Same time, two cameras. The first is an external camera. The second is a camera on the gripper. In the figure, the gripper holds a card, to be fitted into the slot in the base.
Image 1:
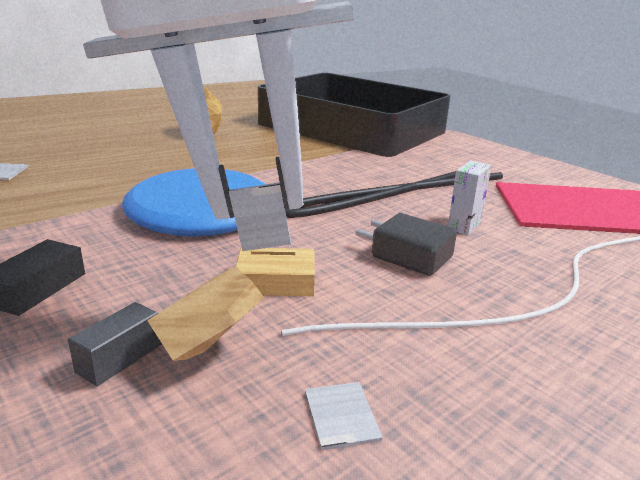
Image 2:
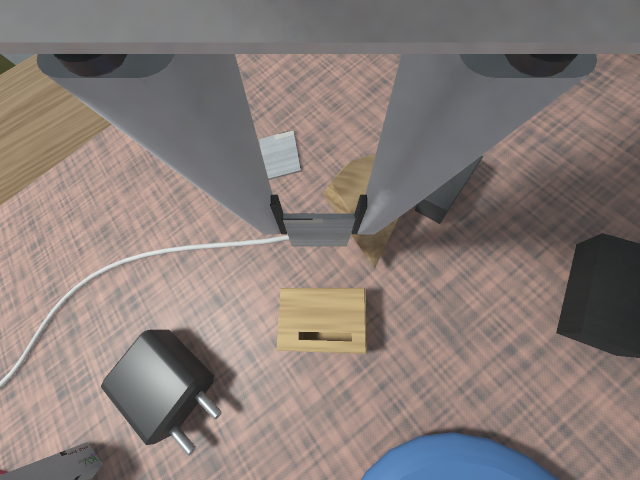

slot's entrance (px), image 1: (273, 253)
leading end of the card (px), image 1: (266, 247)
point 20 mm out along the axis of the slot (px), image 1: (273, 221)
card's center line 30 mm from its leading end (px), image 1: (255, 190)
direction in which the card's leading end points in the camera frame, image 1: [0.13, 0.88, 0.45]
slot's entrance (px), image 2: (324, 336)
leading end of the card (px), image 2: (319, 244)
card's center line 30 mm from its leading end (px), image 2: (319, 218)
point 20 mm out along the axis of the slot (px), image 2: (316, 337)
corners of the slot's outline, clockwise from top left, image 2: (298, 331), (351, 333), (351, 341), (298, 339)
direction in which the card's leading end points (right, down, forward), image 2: [0.00, 0.31, 0.95]
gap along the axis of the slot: 23.9 mm
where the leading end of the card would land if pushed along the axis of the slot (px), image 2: (327, 257)
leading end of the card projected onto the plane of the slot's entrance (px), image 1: (267, 288)
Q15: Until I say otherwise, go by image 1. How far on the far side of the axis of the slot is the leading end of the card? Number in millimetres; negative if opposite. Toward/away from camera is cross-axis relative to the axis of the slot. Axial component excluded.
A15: -38.4
